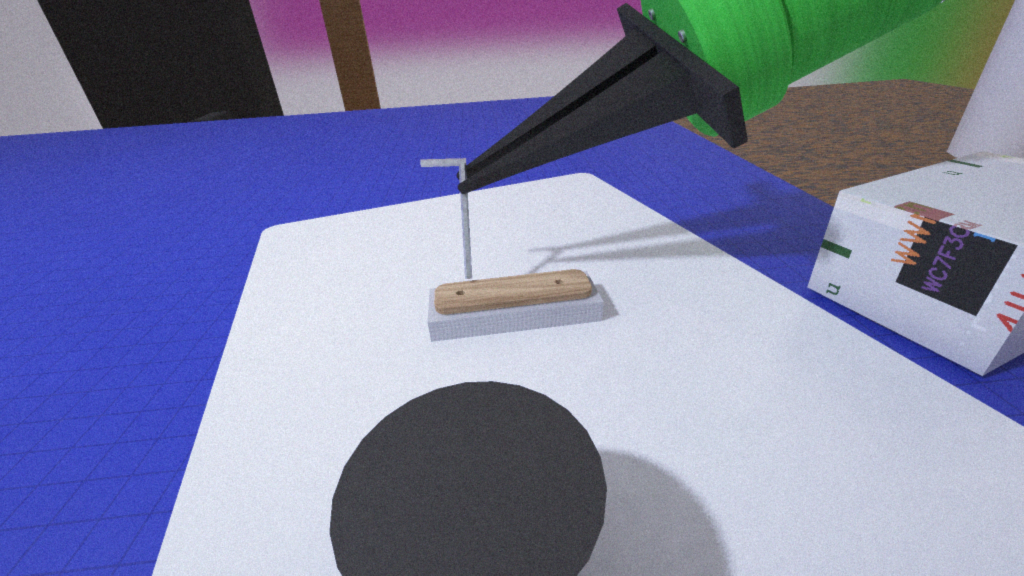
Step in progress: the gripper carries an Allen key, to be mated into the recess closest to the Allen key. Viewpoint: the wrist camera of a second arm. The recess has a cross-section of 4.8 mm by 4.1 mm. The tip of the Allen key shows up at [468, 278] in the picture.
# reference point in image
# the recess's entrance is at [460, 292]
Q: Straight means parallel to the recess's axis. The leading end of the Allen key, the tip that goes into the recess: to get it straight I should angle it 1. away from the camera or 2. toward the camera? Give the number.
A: 1
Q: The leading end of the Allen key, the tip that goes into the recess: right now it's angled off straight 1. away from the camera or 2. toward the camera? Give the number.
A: 2
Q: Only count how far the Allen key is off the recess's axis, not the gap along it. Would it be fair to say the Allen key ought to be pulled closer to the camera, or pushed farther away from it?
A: pulled
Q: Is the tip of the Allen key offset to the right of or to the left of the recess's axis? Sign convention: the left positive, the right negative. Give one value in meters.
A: -0.0050
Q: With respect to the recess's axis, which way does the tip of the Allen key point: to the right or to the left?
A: left
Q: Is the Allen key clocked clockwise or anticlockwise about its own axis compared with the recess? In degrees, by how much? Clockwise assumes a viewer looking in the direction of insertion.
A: Hard to tell from this view: probably between 48° clockwise and 9° anticlockwise. I'd look again from closer, or from another side.
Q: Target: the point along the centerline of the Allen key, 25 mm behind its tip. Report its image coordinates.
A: [466, 230]
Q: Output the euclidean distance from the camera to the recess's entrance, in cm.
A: 22.7 cm
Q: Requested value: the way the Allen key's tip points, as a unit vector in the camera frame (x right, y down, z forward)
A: [0.05, 1.00, 0.03]
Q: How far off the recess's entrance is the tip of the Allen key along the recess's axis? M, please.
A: 0.0020 m
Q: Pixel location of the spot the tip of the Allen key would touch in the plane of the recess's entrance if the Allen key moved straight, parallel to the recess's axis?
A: [469, 282]
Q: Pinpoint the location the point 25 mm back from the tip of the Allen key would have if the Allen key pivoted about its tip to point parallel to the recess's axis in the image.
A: [463, 235]
